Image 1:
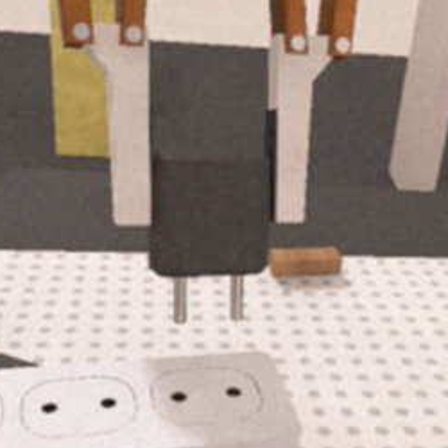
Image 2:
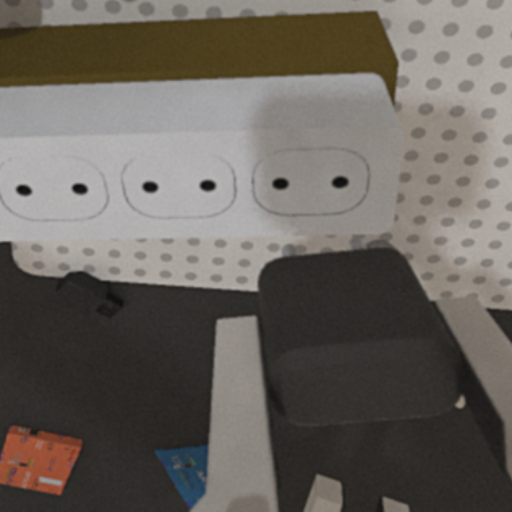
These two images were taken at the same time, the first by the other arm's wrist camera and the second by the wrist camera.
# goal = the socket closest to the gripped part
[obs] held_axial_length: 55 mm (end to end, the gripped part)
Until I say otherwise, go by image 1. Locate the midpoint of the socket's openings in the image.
[206, 394]
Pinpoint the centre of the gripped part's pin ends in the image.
[208, 321]
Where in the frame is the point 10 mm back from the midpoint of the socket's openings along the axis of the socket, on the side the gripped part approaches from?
[207, 370]
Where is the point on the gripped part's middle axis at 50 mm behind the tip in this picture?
[209, 167]
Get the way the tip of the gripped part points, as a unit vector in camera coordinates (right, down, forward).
[-0.01, 0.99, 0.15]
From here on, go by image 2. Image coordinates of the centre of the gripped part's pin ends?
[322, 246]
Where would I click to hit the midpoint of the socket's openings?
[310, 183]
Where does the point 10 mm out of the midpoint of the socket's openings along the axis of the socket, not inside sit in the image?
[314, 207]
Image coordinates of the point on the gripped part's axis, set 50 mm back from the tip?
[363, 373]
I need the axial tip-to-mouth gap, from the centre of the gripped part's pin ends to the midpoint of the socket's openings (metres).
0.0275 m
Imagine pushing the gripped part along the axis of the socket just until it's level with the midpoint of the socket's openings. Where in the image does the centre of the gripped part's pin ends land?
[310, 175]
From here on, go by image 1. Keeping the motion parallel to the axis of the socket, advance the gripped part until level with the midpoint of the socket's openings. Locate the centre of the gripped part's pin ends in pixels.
[204, 388]
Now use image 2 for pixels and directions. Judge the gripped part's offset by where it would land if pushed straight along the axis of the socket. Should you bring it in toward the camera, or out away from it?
Out away from it
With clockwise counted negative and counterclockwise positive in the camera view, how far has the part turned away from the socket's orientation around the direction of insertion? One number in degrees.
+4°
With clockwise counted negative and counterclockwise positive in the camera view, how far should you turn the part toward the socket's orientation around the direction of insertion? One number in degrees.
-4°
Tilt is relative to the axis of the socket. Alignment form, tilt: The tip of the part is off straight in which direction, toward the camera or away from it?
The tip is off straight by 21° away from the camera.
